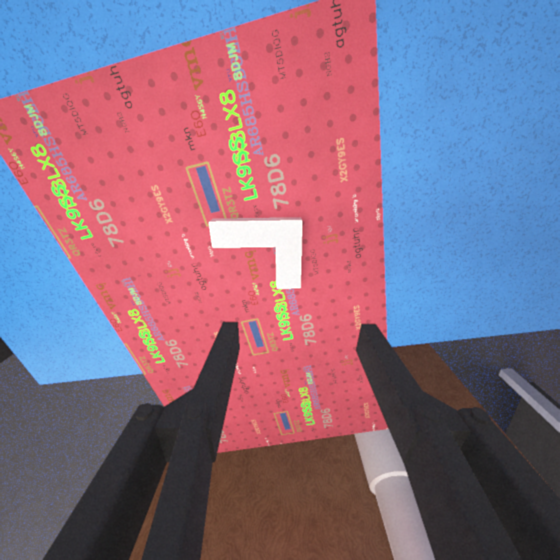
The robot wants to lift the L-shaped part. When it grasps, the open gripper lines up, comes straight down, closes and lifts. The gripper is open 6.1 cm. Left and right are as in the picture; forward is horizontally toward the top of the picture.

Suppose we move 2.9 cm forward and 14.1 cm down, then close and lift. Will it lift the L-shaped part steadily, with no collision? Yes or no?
No
